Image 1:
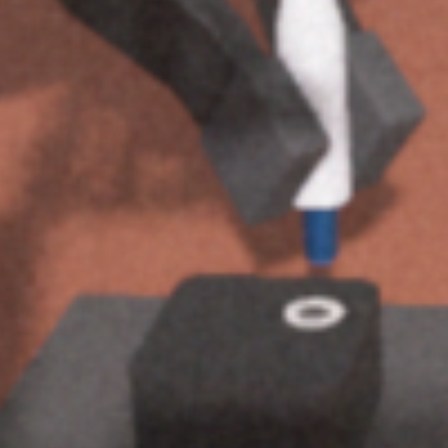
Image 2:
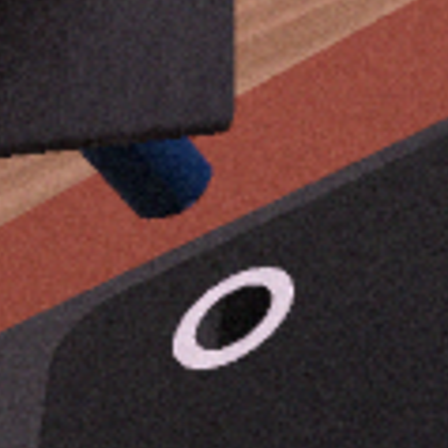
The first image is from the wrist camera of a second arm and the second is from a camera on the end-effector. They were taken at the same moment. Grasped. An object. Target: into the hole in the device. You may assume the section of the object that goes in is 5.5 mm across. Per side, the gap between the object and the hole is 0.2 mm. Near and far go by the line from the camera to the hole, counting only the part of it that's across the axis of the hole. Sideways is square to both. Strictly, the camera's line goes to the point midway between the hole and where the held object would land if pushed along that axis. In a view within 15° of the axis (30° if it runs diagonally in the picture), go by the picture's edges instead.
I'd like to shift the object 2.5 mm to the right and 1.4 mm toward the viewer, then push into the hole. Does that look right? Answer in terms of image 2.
No. That move goes the wrong way. Shift the object 2.5 mm to the left and 1.4 mm toward the viewer. Then push it straight in.
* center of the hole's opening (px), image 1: (313, 313)
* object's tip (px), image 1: (322, 260)
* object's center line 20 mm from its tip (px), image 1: (315, 139)
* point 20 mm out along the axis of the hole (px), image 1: (307, 196)
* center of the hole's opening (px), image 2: (234, 316)
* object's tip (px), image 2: (180, 196)
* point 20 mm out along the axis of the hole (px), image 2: (61, 126)
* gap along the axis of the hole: 10.0 mm
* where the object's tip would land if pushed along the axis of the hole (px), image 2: (256, 285)
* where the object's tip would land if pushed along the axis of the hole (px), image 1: (325, 318)

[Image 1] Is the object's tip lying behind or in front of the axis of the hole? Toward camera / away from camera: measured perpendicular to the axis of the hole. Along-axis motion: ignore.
in front

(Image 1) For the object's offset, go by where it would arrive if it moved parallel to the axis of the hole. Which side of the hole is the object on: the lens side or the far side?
the lens side
